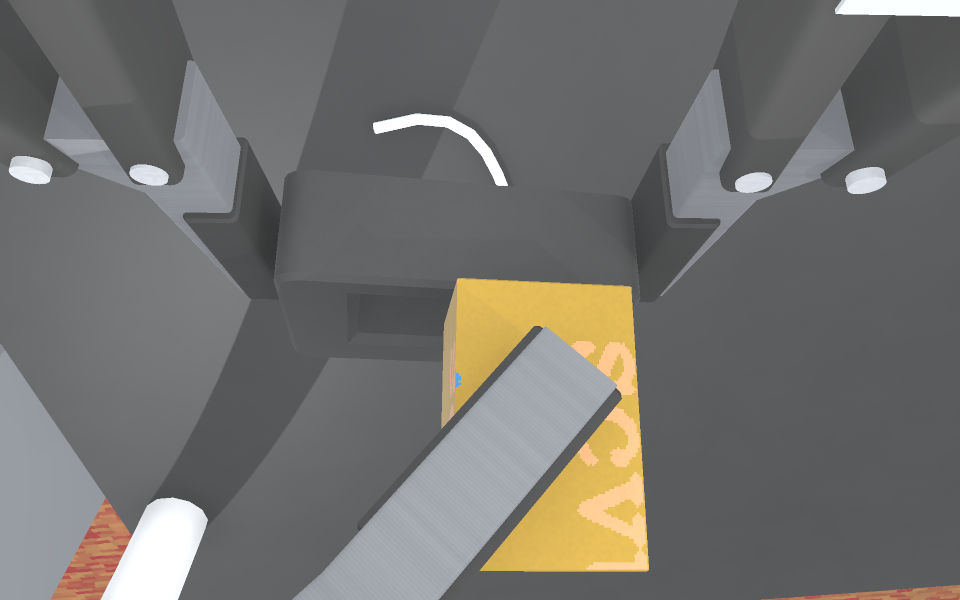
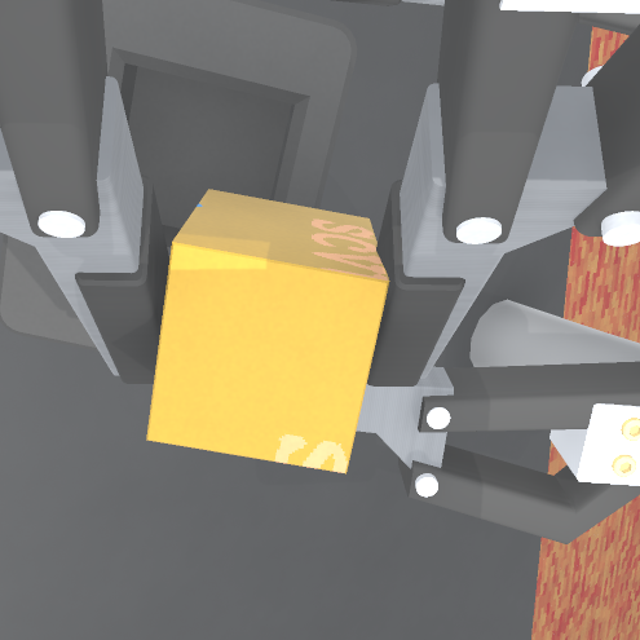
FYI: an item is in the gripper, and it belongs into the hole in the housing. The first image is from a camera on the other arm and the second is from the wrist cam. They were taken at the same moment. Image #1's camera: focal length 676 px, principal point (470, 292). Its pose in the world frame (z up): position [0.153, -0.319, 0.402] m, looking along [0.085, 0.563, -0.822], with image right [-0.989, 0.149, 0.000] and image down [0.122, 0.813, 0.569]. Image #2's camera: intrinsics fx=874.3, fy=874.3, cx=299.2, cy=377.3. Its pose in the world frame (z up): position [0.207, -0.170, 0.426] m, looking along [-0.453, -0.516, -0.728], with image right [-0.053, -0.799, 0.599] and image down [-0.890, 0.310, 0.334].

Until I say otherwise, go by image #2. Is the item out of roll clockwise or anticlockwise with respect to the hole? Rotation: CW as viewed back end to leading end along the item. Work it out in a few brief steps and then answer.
Across its leading end, its midline runs from (197, 267) to (353, 295)
Matched to the hole, that would run from (198, 263) to (352, 299)
So it's rolled about 3° anticlockwise
=> anticlockwise

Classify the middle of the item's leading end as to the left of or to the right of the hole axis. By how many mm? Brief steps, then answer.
Leading end at (275, 281), hole at (193, 171)
Gap along the axis ≈ 1.0 mm
Pushed straight in, it lands at (275, 279)
Its miss has a component of 79.1 px to the right
Scale that way ≈ 5.87 px/mm
Offset = 79.1 / 5.87 = 13.5 mm
=> right, 13.5 mm

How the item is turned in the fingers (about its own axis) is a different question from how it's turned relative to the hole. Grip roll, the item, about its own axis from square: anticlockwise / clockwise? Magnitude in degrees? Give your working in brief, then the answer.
Across its leading end, its midline runs from (197, 267) to (353, 295)
Square in the fingers, that would run from (197, 279) to (354, 283)
So it's rolled about 9° clockwise
=> clockwise, 9°

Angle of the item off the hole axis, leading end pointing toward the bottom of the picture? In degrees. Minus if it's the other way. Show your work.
Leading end at (275, 281)
30 mm back along its center line: (267, 335)
If it were straight, that would be at (276, 338)
The difference has a component of 2.9 px toward the top of the picture
At about 6.67 px/mm, that's 2.9 / 6.67 = 0.4 mm
Its back end leans asin(0.4 / 30) = 1° that way, so its leading end points toward the bottom of the picture
=> 1

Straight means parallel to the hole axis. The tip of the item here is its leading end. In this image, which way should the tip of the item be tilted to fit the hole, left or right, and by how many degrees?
Left, 2 degrees

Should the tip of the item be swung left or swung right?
It should be swung left.

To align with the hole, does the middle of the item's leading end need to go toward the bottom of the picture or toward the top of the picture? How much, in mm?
up, 18.7 mm

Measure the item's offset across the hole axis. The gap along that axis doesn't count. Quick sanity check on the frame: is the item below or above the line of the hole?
Below
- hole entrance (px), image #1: (431, 325)
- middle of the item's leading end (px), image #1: (528, 306)
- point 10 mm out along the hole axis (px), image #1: (429, 375)
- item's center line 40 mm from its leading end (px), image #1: (531, 552)
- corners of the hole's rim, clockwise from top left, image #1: (358, 297), (518, 306), (488, 347), (357, 341)
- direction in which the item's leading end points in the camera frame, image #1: [0.01, -0.95, 0.30]
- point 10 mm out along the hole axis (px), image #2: (188, 181)
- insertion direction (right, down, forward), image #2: [-0.03, -0.37, 0.93]
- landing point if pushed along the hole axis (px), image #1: (528, 300)
